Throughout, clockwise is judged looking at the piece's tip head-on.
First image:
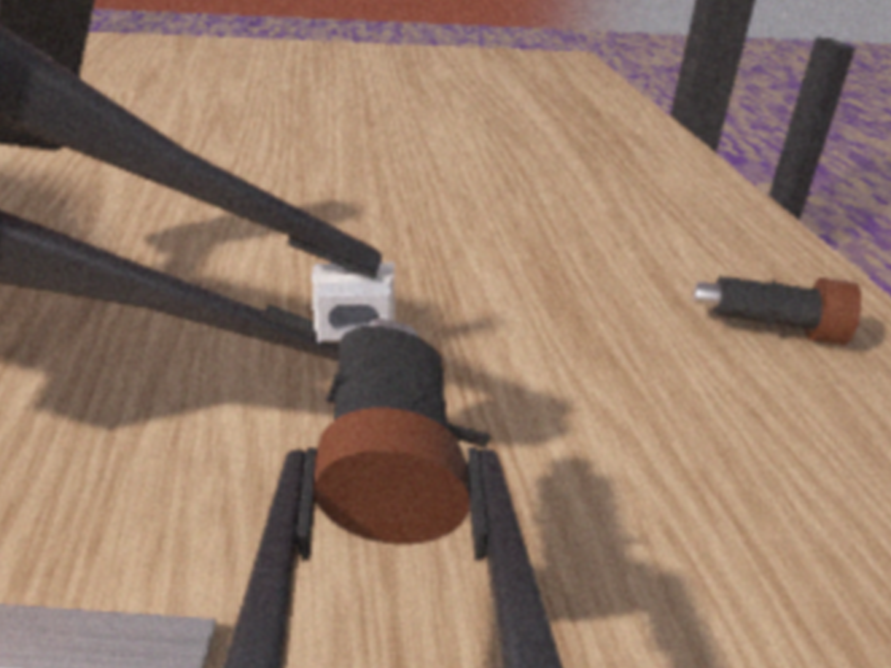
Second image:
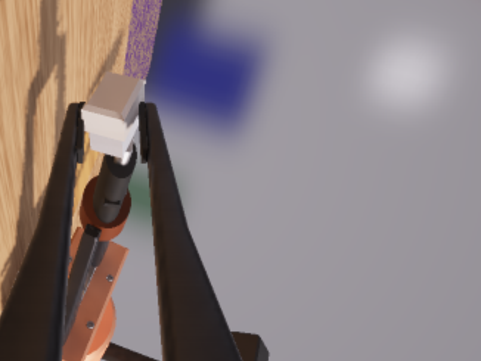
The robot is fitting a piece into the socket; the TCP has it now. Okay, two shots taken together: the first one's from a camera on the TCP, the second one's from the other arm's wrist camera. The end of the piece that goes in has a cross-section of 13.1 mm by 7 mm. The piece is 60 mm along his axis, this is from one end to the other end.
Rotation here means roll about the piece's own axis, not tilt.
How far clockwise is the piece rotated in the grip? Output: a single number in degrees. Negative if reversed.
-19
